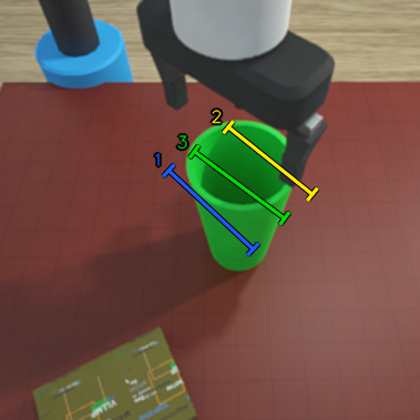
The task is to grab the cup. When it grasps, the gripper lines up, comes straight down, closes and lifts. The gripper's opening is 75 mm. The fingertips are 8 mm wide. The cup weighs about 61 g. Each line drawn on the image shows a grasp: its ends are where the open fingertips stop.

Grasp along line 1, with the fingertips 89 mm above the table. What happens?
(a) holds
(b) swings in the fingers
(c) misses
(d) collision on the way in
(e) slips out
e
